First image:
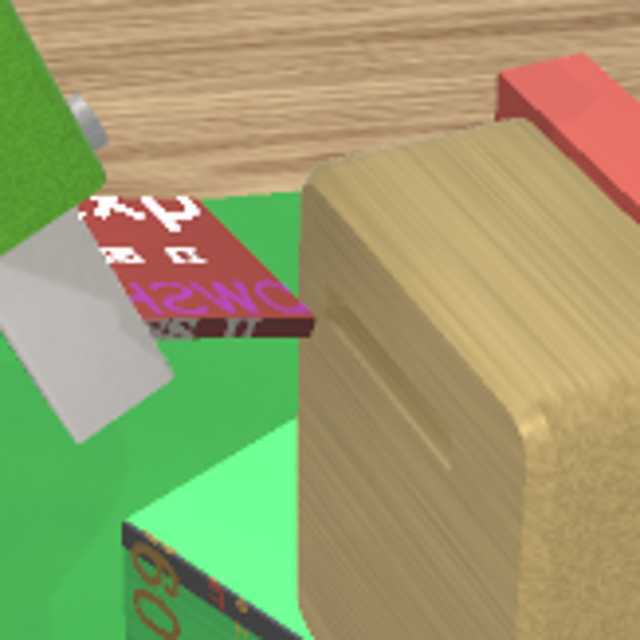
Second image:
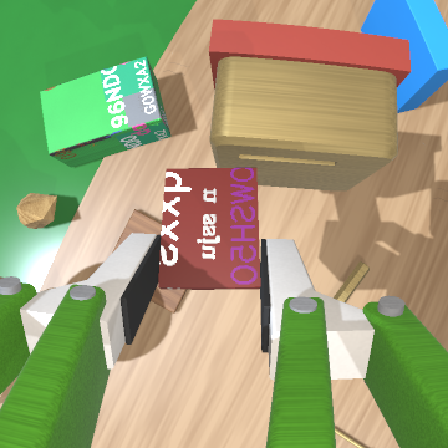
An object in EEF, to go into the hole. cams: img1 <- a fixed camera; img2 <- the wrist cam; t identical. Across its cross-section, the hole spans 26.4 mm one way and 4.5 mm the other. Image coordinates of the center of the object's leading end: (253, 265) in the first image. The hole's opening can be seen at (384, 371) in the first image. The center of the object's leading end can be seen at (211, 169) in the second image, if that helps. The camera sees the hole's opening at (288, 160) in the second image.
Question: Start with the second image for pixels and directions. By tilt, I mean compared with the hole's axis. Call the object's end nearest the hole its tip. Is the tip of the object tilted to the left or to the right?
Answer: The tip is tilted to the left.
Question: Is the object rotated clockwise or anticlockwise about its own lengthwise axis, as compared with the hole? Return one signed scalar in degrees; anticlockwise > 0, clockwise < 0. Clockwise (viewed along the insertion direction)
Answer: 1
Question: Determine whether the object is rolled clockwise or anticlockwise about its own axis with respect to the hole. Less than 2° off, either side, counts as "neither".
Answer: neither
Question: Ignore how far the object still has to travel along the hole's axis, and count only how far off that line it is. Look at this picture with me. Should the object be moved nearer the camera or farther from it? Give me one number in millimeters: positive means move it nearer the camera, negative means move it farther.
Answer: -0.7 mm
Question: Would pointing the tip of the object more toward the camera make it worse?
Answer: No
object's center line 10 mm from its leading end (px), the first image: (165, 265)
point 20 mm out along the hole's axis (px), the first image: (183, 424)
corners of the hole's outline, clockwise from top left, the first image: (324, 278), (451, 431), (449, 472), (323, 317)
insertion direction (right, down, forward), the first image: [0.91, -0.20, 0.36]
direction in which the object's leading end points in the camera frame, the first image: [0.83, 0.04, 0.56]
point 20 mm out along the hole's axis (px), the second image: (283, 234)
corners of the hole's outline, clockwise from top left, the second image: (238, 154), (337, 162), (334, 165), (239, 158)
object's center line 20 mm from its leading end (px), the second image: (209, 241)
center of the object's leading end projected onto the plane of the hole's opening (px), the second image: (212, 153)
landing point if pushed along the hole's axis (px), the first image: (294, 255)
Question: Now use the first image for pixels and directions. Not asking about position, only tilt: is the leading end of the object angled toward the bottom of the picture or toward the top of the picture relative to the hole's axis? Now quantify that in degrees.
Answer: down, 11°
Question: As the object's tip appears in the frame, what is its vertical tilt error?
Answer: Tip tilted down
